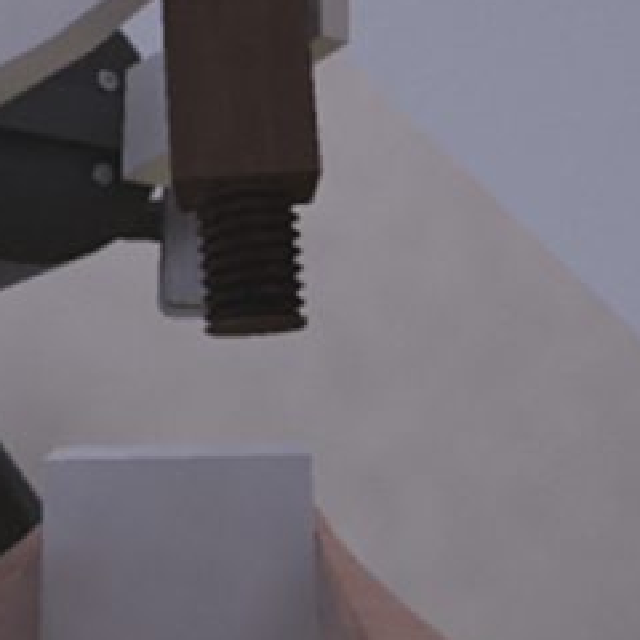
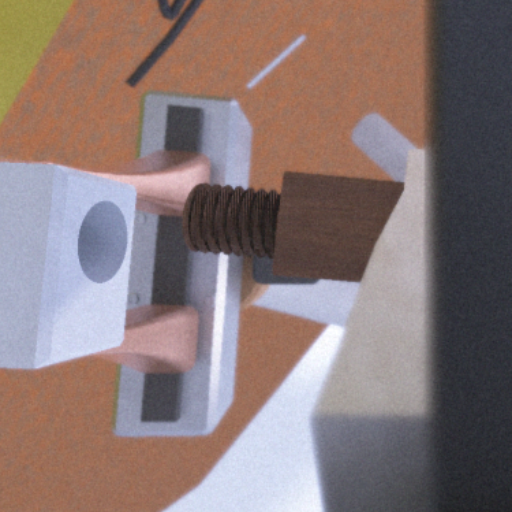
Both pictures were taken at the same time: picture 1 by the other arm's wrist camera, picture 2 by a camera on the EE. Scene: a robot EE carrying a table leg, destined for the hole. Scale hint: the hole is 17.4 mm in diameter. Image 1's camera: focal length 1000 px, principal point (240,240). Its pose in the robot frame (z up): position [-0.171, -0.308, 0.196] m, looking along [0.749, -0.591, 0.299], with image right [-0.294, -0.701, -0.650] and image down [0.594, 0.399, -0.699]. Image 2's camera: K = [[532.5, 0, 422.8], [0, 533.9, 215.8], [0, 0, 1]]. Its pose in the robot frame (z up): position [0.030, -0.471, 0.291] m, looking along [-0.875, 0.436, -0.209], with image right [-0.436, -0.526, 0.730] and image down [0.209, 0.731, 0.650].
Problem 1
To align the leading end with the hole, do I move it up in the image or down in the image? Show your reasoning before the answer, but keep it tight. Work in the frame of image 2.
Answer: Leading end at (197,217), hole at (104,241)
Gap along the axis ≈ 16.2 mm
Pushed straight in, it lands at (125,214)
Its miss has a component of 28.5 px up in the image
Scale that way ≈ 4.61 px/mm
Offset = 28.5 / 4.61 = 6.2 mm
Answer: Down
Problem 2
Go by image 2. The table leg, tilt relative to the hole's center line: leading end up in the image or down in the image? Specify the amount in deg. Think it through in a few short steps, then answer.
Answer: Leading end at (197,217)
30 mm back along its center line: (330,229)
If it were straight, that would be at (330,222)
The difference has a component of 6.4 px down in the image
At about 4.47 px/mm, that's 6.4 / 4.47 = 1.4 mm
Its rear end leans asin(1.4 / 30) = 3° that way, so its leading end points up in the image
Answer: Up, 3°
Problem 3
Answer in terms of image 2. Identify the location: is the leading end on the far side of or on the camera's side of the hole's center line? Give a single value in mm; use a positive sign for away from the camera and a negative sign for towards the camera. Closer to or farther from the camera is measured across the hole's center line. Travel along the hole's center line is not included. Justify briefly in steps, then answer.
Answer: Image 2: leading end at (197,217), hole at (104,241)
Image 1: leading end at (255,331), hole at (215,444)
Let g be the gap along the axis, d the offset away from image 2's camera, and s the offset downward in image 2
s ≈ -6.2 mm
In image 2 it looks 17.4 mm out along the axis: 0.86 g + 0.51 d + 0.01 s = 17.4
In image 1 it looks 16.3 mm out along the axis: 1.0 g = 16.3
Solving: g = 16.3 mm, d = 6.8 mm
Answer: 6.8
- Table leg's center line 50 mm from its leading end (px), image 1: (233,14)
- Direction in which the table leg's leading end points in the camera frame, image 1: [0.07, 0.98, -0.19]
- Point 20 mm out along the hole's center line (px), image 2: (198,245)
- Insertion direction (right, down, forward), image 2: [-1.00, -0.04, 0.00]
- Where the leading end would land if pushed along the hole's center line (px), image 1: (258,443)
